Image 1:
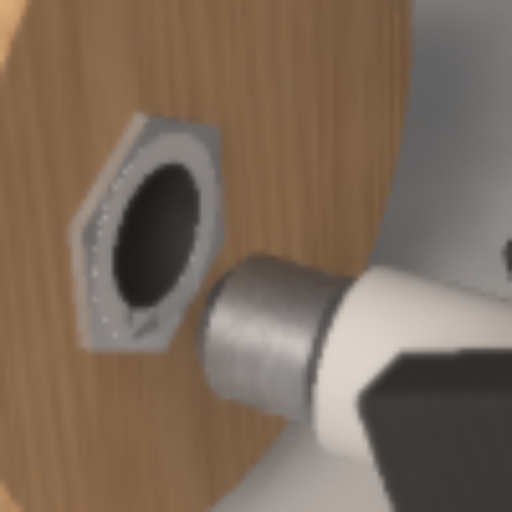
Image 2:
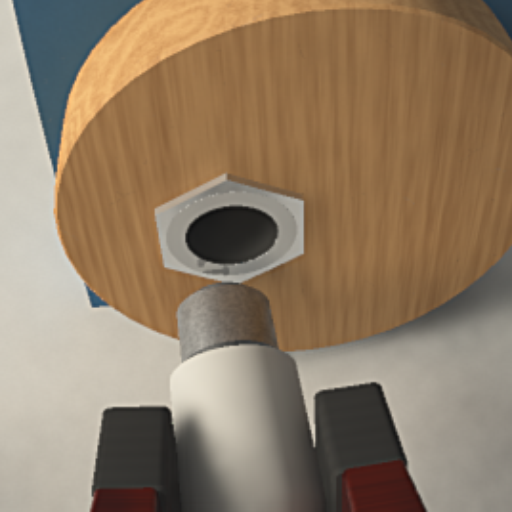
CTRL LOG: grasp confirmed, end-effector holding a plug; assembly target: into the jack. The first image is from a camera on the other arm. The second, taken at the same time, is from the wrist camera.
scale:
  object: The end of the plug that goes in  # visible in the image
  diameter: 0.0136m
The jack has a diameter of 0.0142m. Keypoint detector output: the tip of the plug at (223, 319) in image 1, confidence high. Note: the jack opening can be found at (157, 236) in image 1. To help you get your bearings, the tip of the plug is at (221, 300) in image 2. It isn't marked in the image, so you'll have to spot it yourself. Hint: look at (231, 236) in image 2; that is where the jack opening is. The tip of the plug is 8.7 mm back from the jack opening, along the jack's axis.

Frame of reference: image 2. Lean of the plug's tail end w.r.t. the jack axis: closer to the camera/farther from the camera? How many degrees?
farther, 1 deg

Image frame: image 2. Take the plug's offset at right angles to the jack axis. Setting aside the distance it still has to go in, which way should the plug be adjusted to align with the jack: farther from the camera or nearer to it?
Nearer

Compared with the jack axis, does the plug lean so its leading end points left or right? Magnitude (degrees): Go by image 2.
left, 3 deg

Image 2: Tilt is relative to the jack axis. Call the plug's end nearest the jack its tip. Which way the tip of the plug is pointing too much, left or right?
It points too much to the left.

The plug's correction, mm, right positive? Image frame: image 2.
2.4 mm

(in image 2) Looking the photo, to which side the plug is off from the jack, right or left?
Left

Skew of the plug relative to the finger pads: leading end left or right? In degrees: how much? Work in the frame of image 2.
left, 3 deg
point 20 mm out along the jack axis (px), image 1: (343, 293)
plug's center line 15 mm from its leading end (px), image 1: (370, 362)
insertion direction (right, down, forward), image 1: [-0.85, -0.24, 0.47]
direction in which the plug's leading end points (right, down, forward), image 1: [-0.88, -0.23, 0.42]
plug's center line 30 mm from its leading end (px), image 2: (249, 477)
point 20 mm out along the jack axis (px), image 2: (242, 341)
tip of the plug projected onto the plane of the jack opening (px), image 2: (218, 257)
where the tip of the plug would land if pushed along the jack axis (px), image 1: (145, 294)

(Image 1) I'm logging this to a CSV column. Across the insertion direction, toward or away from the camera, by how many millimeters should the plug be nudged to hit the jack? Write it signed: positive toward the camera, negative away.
1.2

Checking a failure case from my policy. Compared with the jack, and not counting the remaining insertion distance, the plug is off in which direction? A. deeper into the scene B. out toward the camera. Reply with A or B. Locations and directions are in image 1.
A
